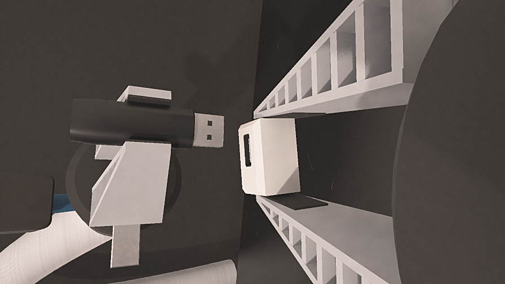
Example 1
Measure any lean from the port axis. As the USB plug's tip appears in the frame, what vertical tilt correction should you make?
Tip tilted up

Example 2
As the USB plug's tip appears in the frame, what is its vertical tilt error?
Tip tilted down

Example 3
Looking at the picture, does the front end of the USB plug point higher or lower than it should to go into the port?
lower

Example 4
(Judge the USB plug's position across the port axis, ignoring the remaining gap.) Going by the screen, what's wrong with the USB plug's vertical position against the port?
It's high

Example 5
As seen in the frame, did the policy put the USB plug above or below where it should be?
Above

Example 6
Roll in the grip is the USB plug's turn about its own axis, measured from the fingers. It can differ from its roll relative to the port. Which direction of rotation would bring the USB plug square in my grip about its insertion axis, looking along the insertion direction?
Counterclockwise
